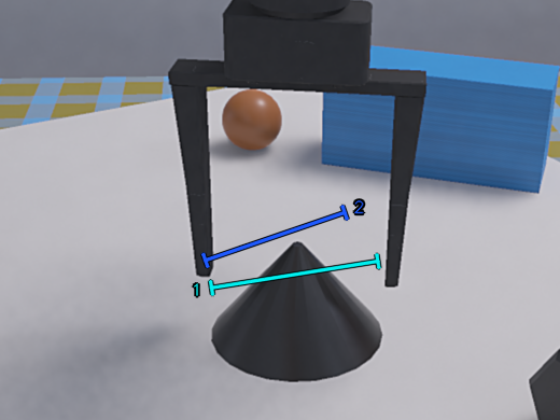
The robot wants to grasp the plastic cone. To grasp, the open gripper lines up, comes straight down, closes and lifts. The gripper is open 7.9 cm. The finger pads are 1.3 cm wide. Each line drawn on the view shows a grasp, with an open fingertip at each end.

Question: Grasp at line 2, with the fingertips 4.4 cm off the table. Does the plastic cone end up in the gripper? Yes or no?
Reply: No
